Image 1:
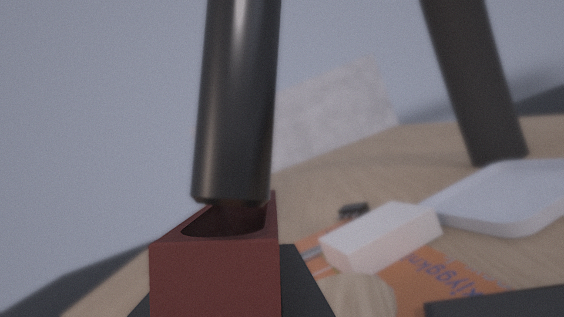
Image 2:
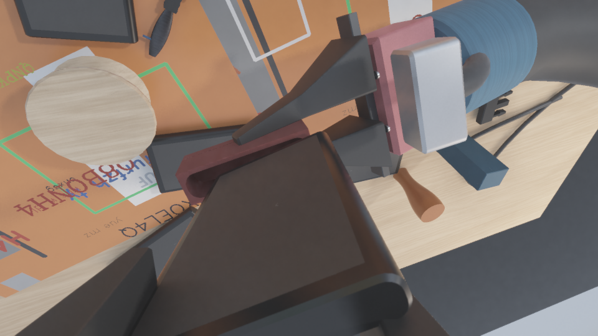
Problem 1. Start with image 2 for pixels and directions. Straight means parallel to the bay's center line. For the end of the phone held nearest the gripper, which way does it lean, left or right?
left
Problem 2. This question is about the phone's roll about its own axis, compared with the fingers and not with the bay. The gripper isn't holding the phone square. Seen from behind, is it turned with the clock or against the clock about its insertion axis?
It's turned against the clock.
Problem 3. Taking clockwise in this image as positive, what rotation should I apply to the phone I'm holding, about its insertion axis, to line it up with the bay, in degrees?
+6.2°
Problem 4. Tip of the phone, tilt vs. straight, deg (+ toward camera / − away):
-3.7°
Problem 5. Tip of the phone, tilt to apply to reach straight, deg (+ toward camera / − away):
3.7°
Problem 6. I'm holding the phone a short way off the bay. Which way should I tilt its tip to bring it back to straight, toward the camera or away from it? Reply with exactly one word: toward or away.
toward
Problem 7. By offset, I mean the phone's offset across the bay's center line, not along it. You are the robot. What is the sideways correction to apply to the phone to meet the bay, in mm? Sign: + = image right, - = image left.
-12.2 mm
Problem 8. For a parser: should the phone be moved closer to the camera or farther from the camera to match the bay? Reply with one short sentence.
It should be moved farther from the camera.
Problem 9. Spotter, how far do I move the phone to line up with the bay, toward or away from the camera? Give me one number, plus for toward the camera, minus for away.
-2.7 mm
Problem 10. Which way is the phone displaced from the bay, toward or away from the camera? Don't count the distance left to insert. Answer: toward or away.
toward
